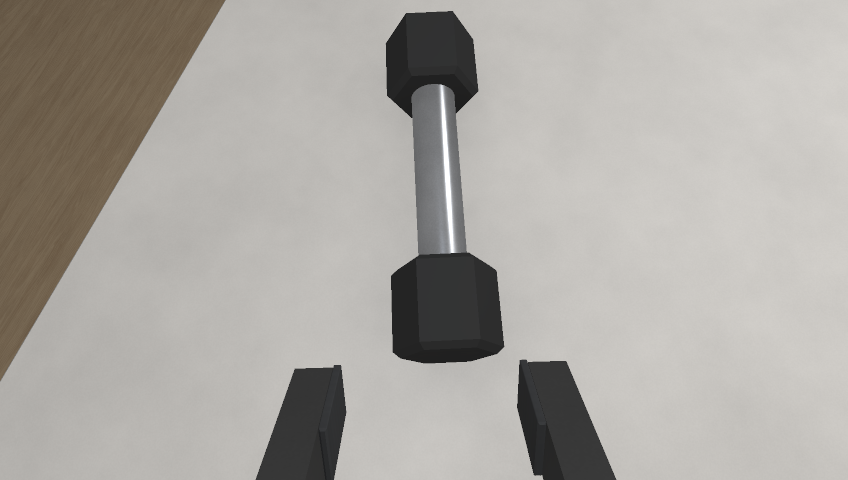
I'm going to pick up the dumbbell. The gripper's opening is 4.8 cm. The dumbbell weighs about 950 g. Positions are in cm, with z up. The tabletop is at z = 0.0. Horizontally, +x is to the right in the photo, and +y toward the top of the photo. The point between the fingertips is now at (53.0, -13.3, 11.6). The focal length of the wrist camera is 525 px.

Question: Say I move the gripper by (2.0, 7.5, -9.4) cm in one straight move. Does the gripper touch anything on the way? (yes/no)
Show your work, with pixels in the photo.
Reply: Path of the gripper's tip: (430, 385) to (471, 250)
Height above the table: 11.6 cm to 2.2 cm
After 9.3 cm, a finger hits the dumbbell at (411, 288).
Answer: yes

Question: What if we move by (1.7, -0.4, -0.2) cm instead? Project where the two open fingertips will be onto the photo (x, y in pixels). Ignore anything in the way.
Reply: (405, 404) and (579, 399)

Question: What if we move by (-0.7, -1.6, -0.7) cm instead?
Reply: (319, 452) and (491, 447)

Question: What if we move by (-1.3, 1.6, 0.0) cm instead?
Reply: (300, 331) and (467, 326)
